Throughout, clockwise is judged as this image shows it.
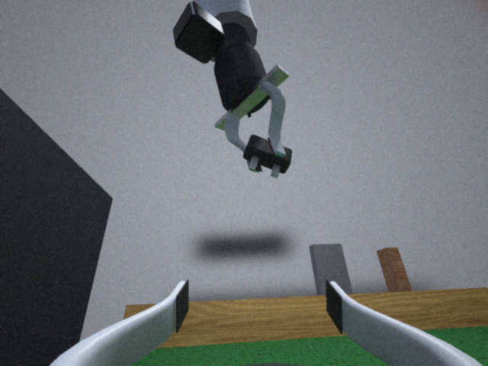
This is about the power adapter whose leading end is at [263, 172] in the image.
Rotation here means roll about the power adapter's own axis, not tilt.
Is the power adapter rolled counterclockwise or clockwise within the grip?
Counterclockwise
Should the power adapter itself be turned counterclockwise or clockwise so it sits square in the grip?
Clockwise
